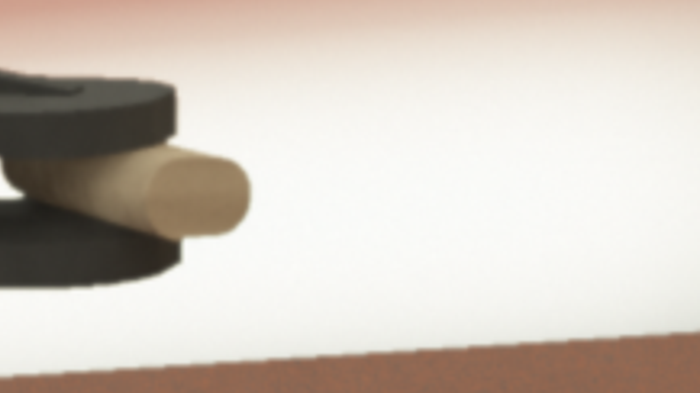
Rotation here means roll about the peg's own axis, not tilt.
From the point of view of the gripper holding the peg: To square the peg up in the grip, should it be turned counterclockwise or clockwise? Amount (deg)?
clockwise, 5 degrees

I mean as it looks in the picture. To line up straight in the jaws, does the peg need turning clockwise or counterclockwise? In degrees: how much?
counterclockwise, 5 degrees

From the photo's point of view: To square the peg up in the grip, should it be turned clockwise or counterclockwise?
counterclockwise

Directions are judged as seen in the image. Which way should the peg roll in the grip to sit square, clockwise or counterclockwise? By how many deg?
counterclockwise, 5 degrees
